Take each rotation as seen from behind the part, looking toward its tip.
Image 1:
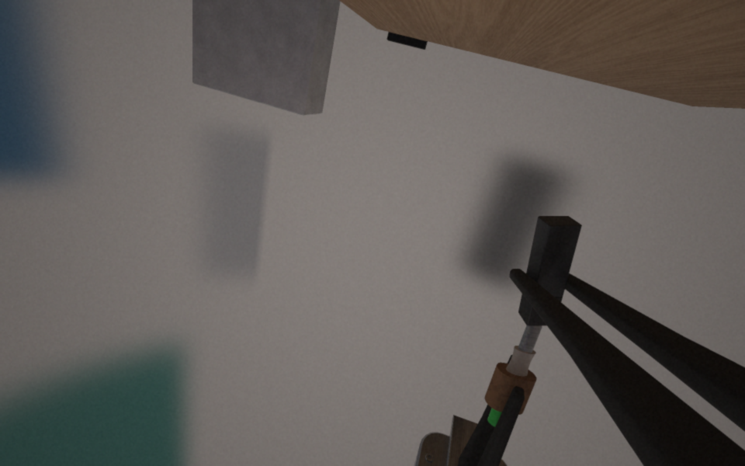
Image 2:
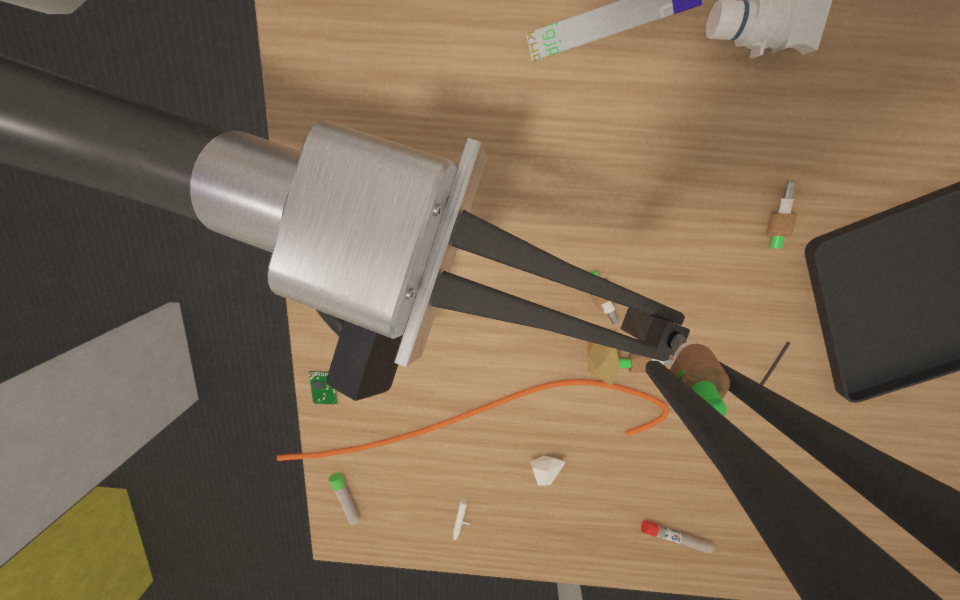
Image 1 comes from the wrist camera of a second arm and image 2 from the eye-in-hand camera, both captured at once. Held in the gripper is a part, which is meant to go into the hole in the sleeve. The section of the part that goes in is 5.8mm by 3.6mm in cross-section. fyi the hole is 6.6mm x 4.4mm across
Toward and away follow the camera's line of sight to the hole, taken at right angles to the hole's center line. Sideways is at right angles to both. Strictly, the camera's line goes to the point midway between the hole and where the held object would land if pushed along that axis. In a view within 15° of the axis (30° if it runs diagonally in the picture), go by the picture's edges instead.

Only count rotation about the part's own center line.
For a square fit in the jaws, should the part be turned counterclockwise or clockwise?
counterclockwise
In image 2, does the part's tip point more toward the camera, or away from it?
away
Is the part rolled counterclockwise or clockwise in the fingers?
clockwise
